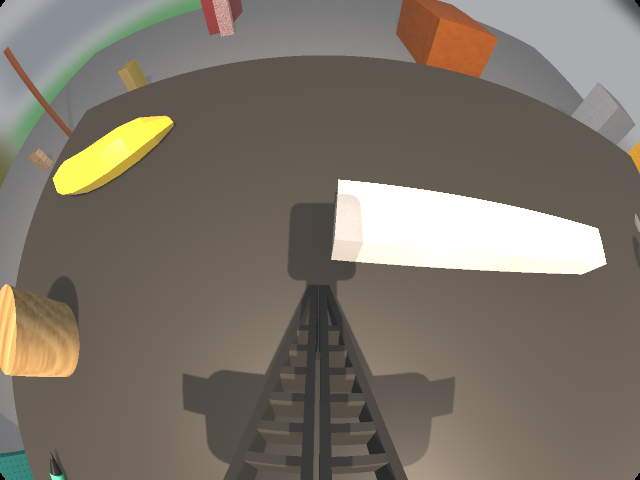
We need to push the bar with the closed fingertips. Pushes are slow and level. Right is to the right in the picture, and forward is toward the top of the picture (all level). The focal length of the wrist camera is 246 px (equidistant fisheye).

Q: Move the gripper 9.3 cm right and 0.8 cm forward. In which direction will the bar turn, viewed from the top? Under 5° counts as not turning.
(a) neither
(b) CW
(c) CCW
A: a

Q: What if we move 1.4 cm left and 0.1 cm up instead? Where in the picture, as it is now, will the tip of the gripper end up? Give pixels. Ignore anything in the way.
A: [284, 287]
